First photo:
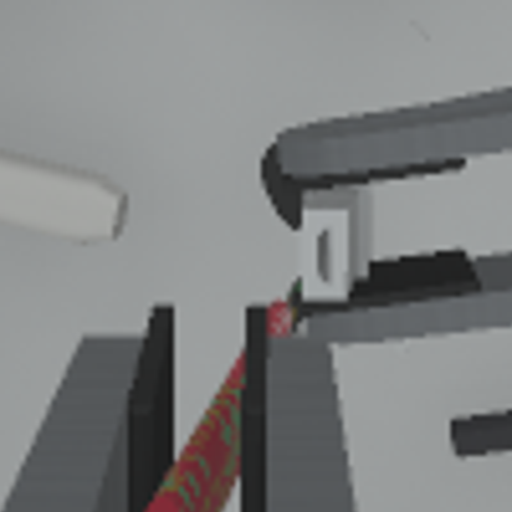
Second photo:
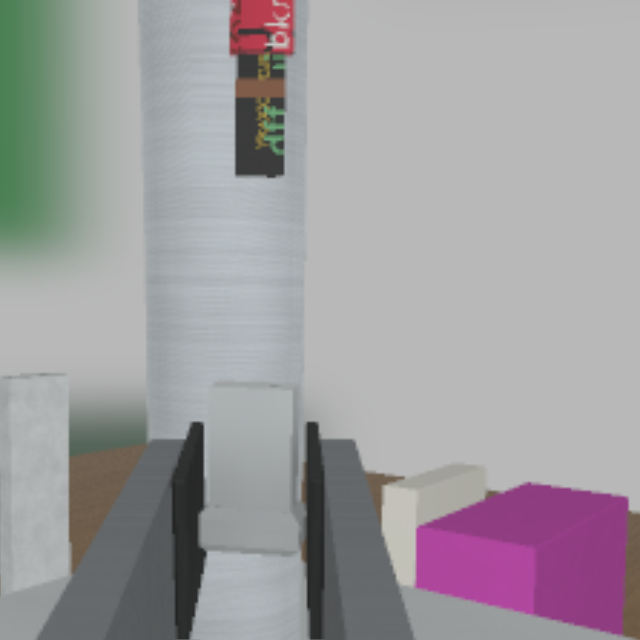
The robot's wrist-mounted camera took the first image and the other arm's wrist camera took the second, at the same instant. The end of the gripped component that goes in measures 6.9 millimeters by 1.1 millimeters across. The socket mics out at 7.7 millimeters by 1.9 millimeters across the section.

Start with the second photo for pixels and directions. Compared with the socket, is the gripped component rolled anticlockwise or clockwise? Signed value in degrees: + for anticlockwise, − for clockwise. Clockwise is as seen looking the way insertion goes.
0
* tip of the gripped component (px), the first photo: (296, 304)
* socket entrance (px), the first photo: (323, 255)
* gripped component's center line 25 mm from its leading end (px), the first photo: (265, 362)
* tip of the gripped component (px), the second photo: (260, 176)
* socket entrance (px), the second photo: (254, 385)
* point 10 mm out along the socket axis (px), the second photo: (255, 315)
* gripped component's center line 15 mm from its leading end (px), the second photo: (261, 65)
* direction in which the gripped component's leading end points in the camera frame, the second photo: [-0.02, 0.99, 0.13]
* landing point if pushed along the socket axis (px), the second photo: (257, 384)
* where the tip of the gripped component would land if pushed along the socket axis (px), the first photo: (322, 252)
